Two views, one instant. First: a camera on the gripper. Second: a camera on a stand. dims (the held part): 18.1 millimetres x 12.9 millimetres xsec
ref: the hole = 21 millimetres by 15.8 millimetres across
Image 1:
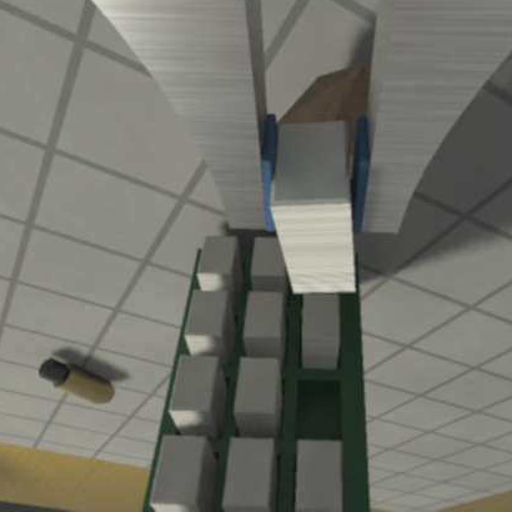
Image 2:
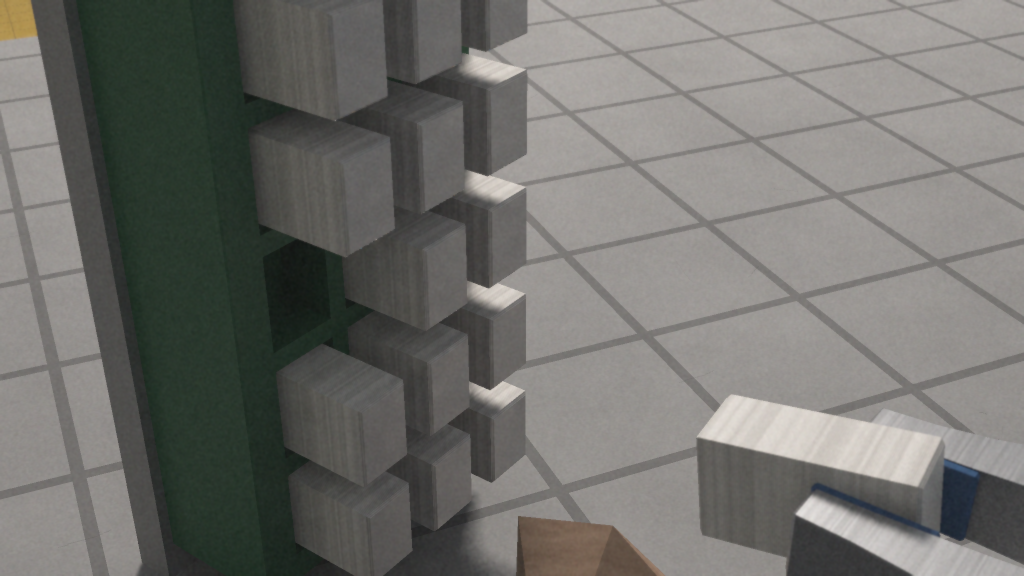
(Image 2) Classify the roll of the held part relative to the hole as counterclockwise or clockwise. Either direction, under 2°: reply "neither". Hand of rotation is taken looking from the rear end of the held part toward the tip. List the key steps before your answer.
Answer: Across its tip, its midline runs from (711, 417) to (714, 507)
Matched to the hole, that would run from (711, 417) to (714, 507)
So it's rolled about 0°
Answer: neither

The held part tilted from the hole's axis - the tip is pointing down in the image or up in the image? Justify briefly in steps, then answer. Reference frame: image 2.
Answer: Tip at (713, 463)
30 mm back along its center line: (908, 509)
If it were straight, that would be at (898, 541)
The difference has a component of 33.1 px up in the image
At about 6.98 px/mm, that's 33.1 / 6.98 = 4.7 mm
Its rear end leans asin(4.7 / 30) = 9° that way, so its tip points down in the image
Answer: down

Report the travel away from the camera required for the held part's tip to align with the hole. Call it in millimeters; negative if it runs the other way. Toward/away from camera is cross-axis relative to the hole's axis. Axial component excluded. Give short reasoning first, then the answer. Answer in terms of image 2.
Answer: Image 2: tip at (713, 463), hole at (298, 289)
Image 1: tip at (324, 255), hole at (318, 409)
Let g be the gap along the axis, d the offset away from image 2's camera, and s the offset downward in image 2
s ≈ 0.0 mm
In image 2 it looks 69.3 mm out along the axis: 0.77 g + 0.64 d = 69.3
In image 1 it looks -0.8 mm across the axis (right is positive): -0.79 d + 0.61 s = -0.8
Solving: g = 89.2 mm, d = 1.0 mm
Answer: -1.0
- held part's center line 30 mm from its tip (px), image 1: (312, 171)
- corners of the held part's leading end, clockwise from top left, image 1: (299, 224), (350, 223), (352, 290), (297, 291)
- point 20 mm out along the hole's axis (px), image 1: (320, 386)
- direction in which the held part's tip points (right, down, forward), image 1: [0.10, 0.58, 0.81]
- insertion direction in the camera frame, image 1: [-0.01, 0.67, 0.74]
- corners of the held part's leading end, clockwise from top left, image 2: (726, 398), (728, 487), (700, 528), (696, 437)
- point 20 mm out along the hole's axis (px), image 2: (376, 322)
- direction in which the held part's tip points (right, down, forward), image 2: [-0.85, -0.15, 0.50]
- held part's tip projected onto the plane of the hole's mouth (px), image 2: (301, 290)
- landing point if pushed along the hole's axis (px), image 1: (316, 407)
